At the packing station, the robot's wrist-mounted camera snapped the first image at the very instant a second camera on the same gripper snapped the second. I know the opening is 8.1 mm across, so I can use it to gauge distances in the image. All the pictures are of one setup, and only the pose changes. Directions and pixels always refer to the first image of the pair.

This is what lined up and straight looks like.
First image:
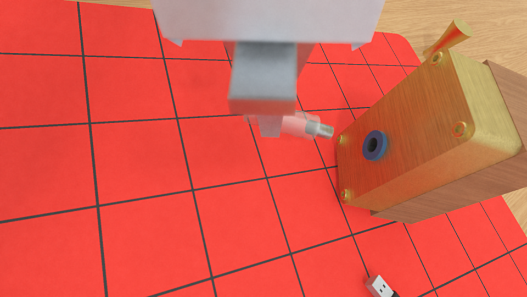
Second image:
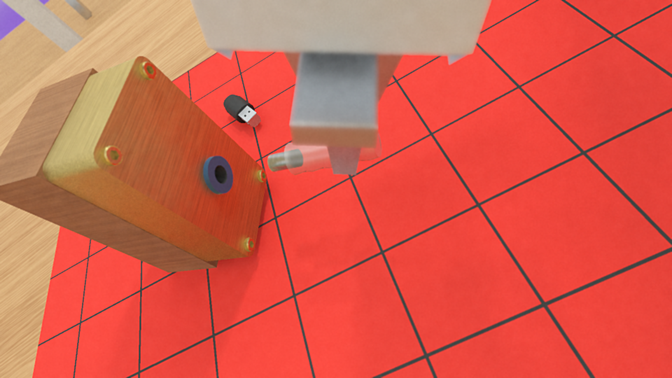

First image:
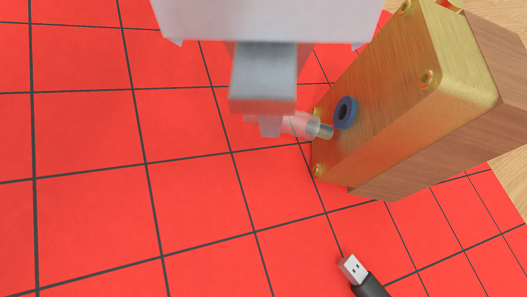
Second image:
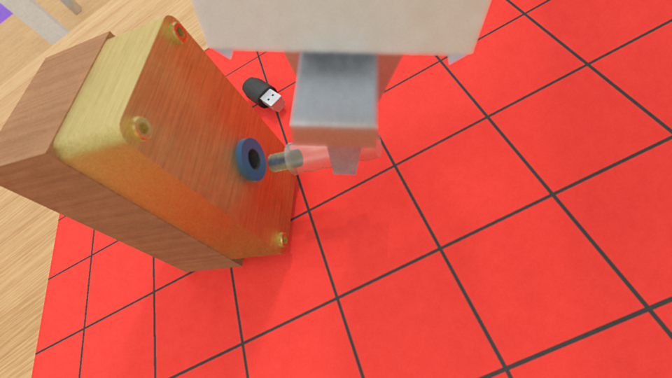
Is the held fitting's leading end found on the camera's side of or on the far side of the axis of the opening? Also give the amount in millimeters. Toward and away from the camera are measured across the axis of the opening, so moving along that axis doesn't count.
Far side, 5.3 mm
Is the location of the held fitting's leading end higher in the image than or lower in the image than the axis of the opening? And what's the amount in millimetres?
Lower, 11.7 mm
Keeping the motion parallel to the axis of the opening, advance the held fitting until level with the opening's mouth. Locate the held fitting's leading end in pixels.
[330, 132]
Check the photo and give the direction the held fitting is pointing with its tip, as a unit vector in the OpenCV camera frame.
[0.93, 0.23, 0.29]

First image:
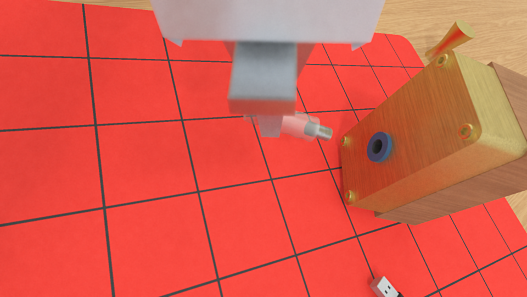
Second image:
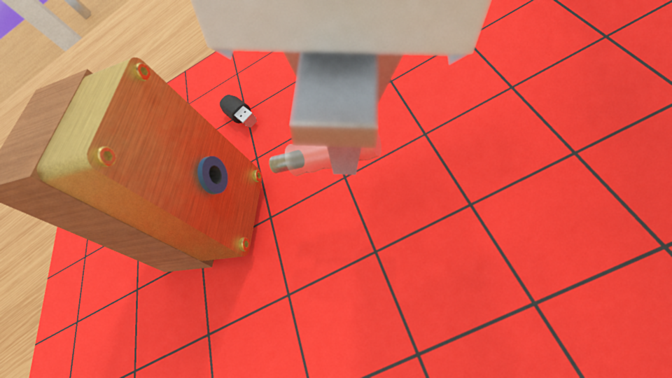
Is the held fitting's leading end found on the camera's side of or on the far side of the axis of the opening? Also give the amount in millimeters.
Far side, 1.5 mm
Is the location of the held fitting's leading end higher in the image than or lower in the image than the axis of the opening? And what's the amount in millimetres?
Lower, 1.0 mm
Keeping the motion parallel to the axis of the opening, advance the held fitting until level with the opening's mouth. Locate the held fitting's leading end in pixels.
[374, 147]
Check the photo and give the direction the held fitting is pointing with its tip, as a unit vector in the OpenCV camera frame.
[0.91, 0.26, 0.32]

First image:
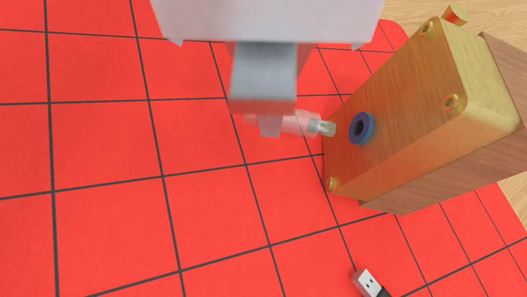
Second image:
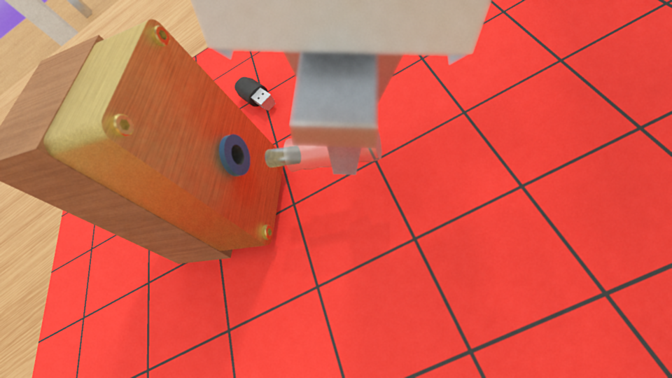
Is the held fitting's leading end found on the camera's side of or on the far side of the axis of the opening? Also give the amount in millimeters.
Far side, 5.2 mm
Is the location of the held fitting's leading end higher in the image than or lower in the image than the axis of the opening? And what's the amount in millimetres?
Lower, 4.6 mm
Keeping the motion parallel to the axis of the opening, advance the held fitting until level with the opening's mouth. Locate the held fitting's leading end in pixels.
[350, 135]
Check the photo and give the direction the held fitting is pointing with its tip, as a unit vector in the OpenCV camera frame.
[0.96, 0.19, 0.20]

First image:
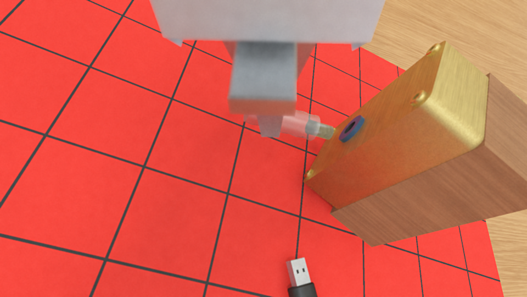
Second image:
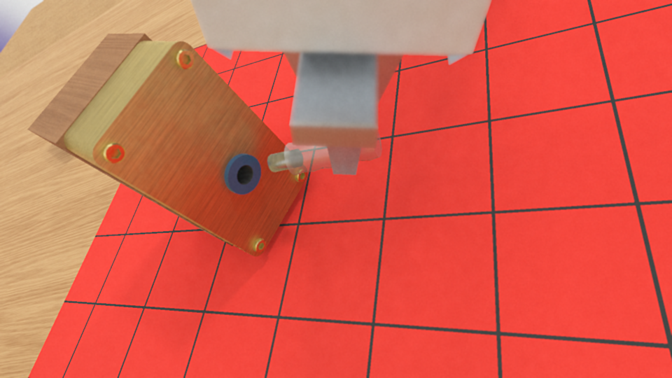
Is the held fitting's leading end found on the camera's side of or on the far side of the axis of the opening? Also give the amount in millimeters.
Camera's side, 4.9 mm
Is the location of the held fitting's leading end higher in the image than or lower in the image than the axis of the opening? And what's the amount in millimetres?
Lower, 8.6 mm
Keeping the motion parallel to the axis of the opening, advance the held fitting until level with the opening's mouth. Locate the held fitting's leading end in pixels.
[340, 141]
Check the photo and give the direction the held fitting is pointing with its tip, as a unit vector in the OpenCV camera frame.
[0.93, 0.23, 0.29]
